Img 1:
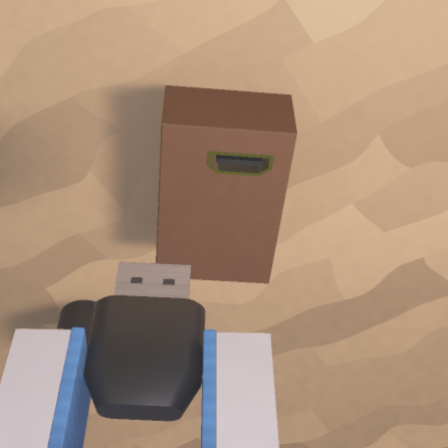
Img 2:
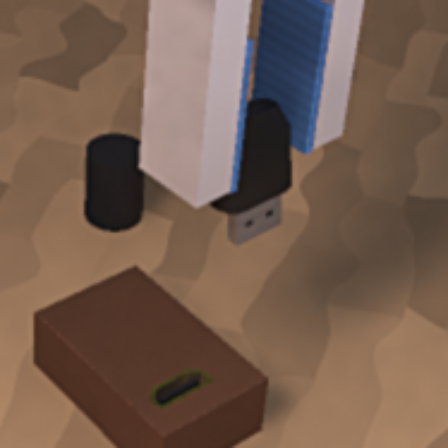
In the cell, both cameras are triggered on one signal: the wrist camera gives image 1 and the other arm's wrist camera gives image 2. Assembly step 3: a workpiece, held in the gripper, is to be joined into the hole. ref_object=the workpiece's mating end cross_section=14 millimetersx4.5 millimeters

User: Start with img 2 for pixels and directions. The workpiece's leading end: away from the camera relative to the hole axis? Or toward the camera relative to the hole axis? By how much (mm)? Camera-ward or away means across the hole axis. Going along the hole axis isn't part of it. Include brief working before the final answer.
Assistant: Img 2: tip at (252, 232), hole at (178, 386)
Img 1: tip at (155, 269), hole at (239, 164)
Let g be the gap along the axis, d the offset away from img 2's camera, and s the offset to the right in img 2
s ≈ 13.1 mm
In img 2 it looks 35.0 mm out along the axis: 0.72 g + 0.7 d - 0.02 s = 35.0
In img 1 it looks -17.4 mm across the axis (right is positive): -0.79 d - 0.61 s = -17.4
Solving: g = 37.4 mm, d = 11.9 mm
Final answer: Away, 11.9 mm
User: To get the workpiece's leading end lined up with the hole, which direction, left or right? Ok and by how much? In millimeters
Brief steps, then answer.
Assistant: Tip at (252, 232), hole at (178, 386)
Gap along the axis ≈ 37.6 mm
Pushed straight in, it lands at (238, 357)
Its miss has a component of 56.0 px right
Scale that way ≈ 4.29 px/mm
Offset = 56.0 / 4.29 = 13.1 mm
Final answer: Left, 13.1 mm
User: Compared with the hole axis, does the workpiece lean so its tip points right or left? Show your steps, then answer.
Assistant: Tip at (252, 232)
20 mm back along its center line: (249, 150)
If it were straight, that would be at (260, 158)
The difference has a component of 11.4 px left
At about 4.67 px/mm, that's 11.4 / 4.67 = 2.4 mm
Its tail end leans asin(2.4 / 20) = 7° that way, so its tip points right
Final answer: Right
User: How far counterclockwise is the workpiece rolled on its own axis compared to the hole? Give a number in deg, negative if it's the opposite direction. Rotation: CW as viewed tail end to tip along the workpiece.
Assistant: +3
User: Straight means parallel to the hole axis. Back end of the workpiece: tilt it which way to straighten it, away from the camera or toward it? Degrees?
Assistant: Toward the camera, 9°
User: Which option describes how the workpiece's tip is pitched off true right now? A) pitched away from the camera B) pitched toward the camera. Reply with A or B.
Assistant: B
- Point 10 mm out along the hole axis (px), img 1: (240, 190)
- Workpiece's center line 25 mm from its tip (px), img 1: (142, 387)
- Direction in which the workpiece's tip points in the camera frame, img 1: [0.03, -0.78, 0.62]
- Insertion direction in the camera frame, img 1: [-0.02, -0.65, 0.76]
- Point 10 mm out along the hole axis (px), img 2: (181, 354)
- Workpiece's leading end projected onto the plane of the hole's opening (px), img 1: (165, 157)
